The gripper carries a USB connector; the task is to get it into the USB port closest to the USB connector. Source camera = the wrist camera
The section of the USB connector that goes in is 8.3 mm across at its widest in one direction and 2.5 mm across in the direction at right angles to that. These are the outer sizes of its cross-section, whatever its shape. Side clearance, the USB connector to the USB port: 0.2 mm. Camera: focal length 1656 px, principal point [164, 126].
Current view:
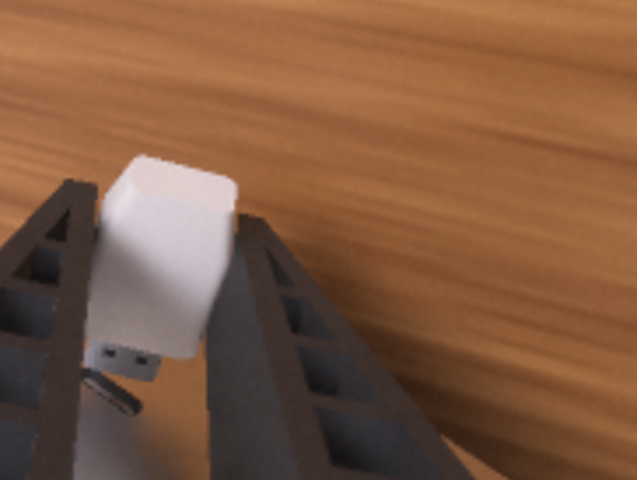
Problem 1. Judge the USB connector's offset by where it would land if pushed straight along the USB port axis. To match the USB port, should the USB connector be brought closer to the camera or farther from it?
Closer

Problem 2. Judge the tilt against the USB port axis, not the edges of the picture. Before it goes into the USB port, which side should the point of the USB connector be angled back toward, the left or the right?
It should be angled back toward the right.

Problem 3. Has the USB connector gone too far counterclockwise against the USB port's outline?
Yes

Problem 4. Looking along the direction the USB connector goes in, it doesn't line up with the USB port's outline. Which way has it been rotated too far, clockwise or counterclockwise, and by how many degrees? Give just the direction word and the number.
counterclockwise 32
